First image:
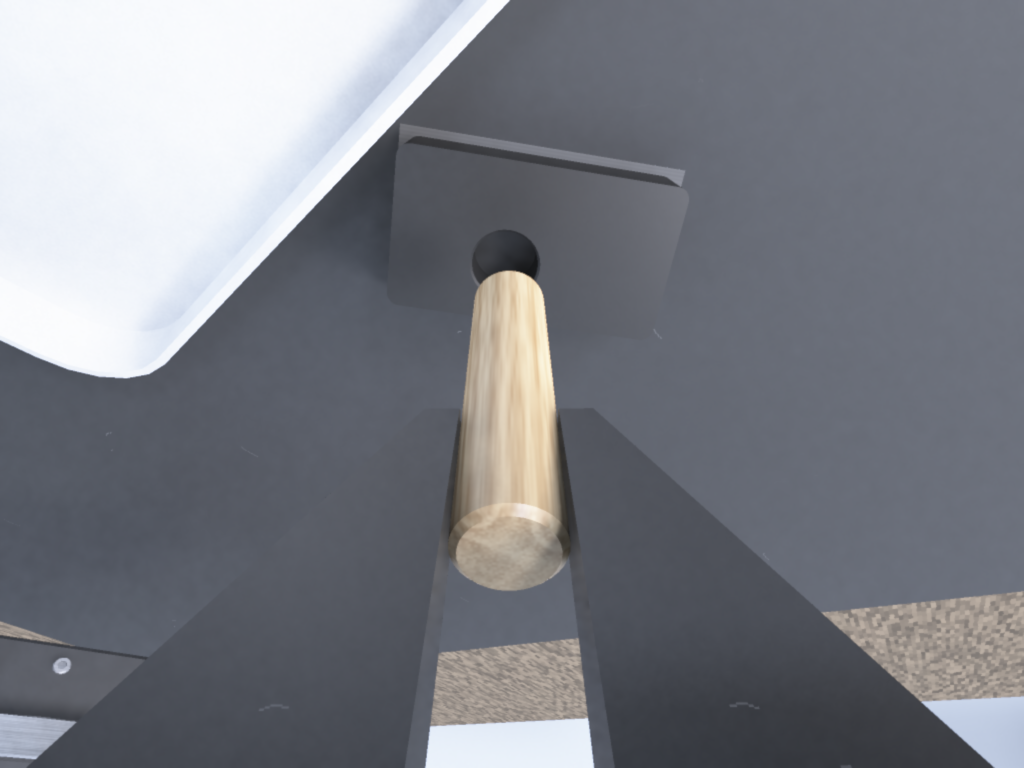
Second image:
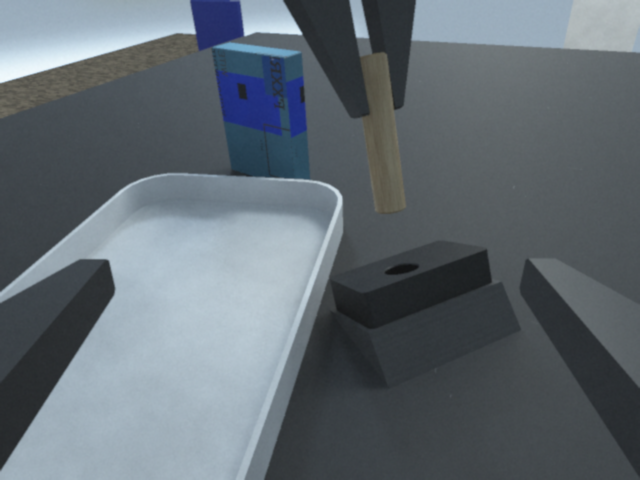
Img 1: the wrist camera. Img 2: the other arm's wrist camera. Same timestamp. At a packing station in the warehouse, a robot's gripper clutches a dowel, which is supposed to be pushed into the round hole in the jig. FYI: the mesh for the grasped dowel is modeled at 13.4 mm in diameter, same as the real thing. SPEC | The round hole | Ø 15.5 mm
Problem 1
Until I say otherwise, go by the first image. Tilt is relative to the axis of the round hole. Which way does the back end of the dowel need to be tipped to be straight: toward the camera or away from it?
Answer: The back end needs to be tipped toward the camera.
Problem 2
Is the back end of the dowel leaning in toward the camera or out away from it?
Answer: away
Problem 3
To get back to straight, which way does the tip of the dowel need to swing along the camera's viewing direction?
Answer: Away from the camera
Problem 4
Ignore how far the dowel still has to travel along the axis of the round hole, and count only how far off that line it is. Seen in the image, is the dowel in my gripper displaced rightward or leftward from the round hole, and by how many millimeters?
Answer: Rightward, 0.9 mm
